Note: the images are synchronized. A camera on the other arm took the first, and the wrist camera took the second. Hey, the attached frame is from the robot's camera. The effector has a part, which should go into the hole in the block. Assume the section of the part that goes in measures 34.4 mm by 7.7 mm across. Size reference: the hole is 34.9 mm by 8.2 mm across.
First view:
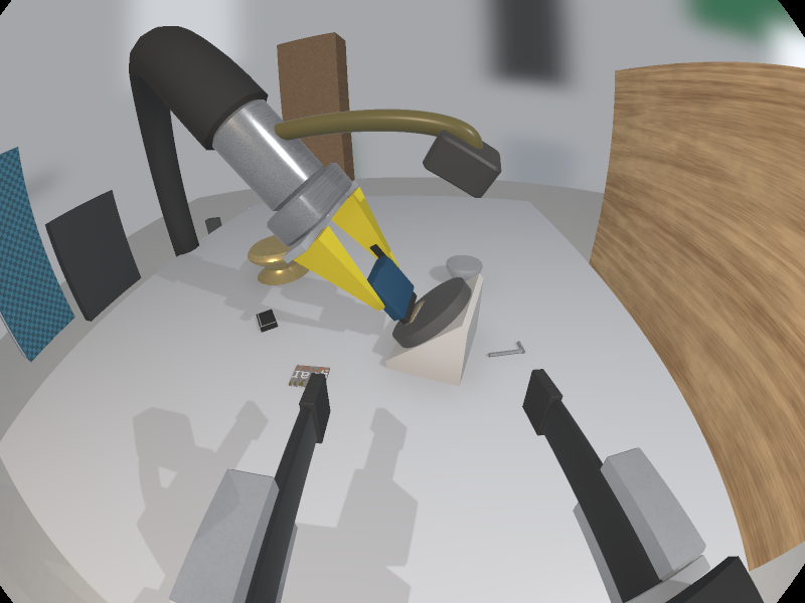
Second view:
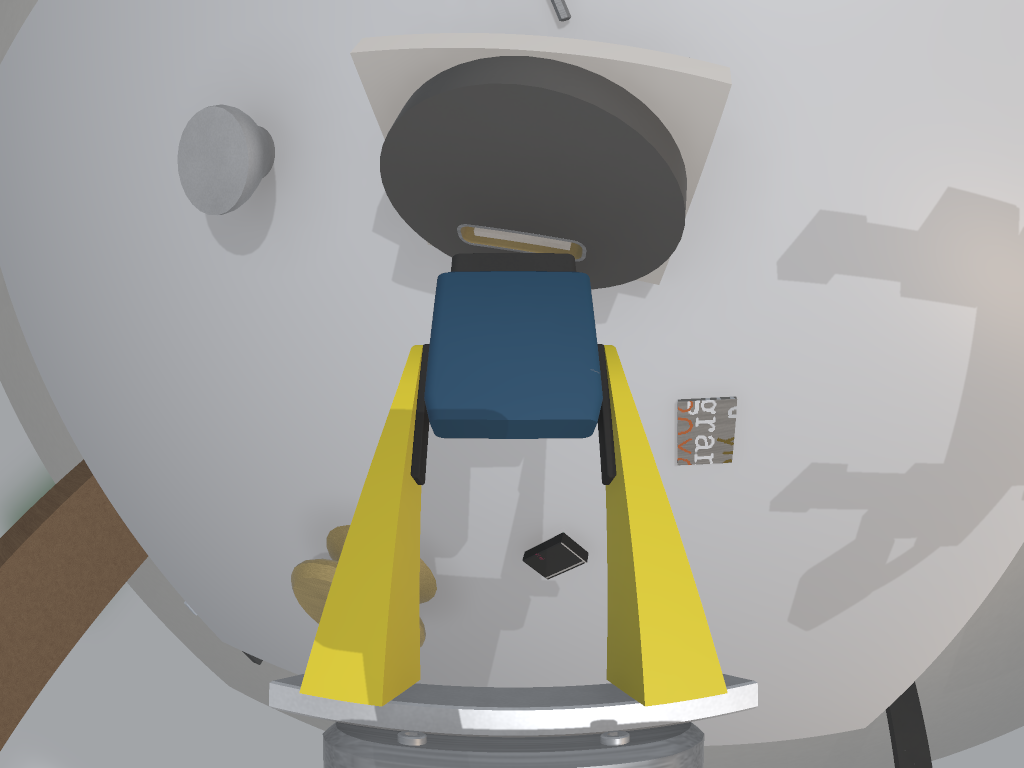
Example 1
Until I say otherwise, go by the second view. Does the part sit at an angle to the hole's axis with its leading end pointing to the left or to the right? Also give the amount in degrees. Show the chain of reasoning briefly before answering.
Leading end at x=513, y=261
50 mm back along its center line: x=513, y=428
If it were straight, that would be at x=465, y=433
The difference has a component of 43.3 px to the right
At about 4.24 px/mm, that's 43.3 / 4.24 = 10.2 mm
Its back end leans asin(10.2 / 50) = 12° that way, so its leading end points to the left
=> Left, 12°

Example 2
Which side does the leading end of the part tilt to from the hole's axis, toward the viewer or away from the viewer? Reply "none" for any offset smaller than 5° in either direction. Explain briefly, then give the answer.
If it were straight, the part would be seen about 59° from end-on
It's seen about 47° from end-on
Its back end leans 59 - 47 = 12° toward the viewer, so its leading end points away from the viewer
=> Away

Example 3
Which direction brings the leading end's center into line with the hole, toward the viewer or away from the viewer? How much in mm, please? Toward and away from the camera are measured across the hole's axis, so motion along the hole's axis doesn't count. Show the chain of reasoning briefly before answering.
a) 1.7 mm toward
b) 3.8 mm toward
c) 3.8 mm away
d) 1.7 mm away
The second view: leading end at x=513, y=261, hole at x=520, y=242
The first view: leading end at x=410, y=309, hole at x=415, y=312
Let g be the gap along the axis, d the offset away from the second view's camera, and s the offset to the right in the second view
s ≈ -0.4 mm
In the second view it looks 5.8 mm out along the axis: 0.84 g + 0.55 d = 5.8
In the first view it looks -2.1 mm across the axis (right is positive): -0.64 d - 0.77 s = -2.1
Solving: g = 4.4 mm, d = 3.8 mm
=> b

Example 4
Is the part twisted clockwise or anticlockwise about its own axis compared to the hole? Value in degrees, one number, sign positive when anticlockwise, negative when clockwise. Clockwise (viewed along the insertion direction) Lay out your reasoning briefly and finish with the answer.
Across its leading end, its midline runs from x=452, y=262 to x=574, y=262
Matched to the hole, that would run from x=453, y=264 to x=574, y=260
So it's rolled about 3° clockwise
=> -3
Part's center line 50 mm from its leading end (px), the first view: x=375, y=270
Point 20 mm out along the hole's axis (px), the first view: x=401, y=295
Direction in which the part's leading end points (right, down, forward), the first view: [0.60, 0.65, 0.47]
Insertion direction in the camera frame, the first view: [0.64, 0.74, 0.19]
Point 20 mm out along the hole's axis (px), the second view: x=502, y=303
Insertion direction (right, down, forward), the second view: [0.24, -0.93, 0.28]
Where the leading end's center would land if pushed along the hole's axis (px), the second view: x=517, y=248
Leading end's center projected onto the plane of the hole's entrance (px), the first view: x=413, y=313

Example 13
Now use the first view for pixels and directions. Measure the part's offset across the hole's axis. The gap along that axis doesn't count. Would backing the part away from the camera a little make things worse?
Yes

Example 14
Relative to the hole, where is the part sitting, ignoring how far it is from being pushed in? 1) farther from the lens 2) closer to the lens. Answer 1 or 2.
1
